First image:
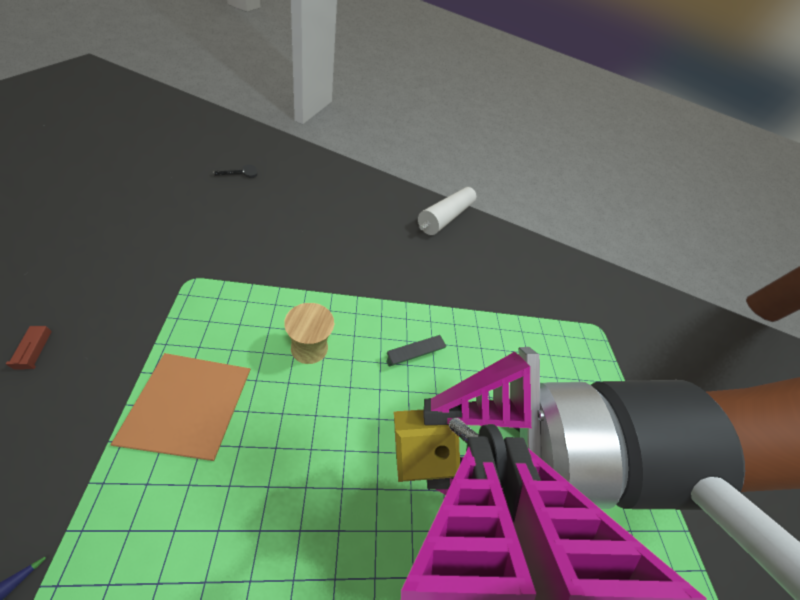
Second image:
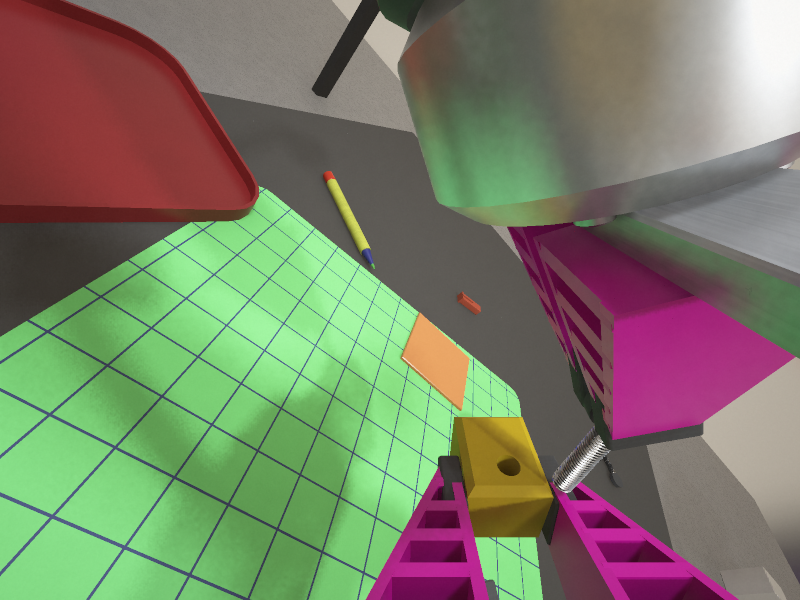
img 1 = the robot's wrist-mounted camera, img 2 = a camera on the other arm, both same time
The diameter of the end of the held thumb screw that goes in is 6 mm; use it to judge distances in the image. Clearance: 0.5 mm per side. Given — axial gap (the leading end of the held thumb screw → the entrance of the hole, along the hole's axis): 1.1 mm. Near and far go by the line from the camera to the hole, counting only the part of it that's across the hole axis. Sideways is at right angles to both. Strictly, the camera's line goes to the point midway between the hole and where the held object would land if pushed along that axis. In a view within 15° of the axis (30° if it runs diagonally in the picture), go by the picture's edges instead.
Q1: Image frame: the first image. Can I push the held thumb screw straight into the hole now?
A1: Not yet. Swing the held thumb screw's back end 10 deg to the left and 5 deg further from the camera, pivoting on its tip. Move the held thumb screw 10.3 mm to the left and 10.7 mm further from the camera. Then guide it straight in.
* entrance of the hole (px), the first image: (442, 452)
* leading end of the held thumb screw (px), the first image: (454, 424)
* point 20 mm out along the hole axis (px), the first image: (451, 479)
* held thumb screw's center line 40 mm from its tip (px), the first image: (495, 458)
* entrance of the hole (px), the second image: (508, 465)
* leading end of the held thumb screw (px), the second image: (561, 482)
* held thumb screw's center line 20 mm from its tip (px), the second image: (595, 445)
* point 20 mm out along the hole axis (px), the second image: (519, 419)
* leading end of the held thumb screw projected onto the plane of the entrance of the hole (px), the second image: (561, 484)
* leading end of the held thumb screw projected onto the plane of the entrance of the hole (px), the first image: (454, 423)
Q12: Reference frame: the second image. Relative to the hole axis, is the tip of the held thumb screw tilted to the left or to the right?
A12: left
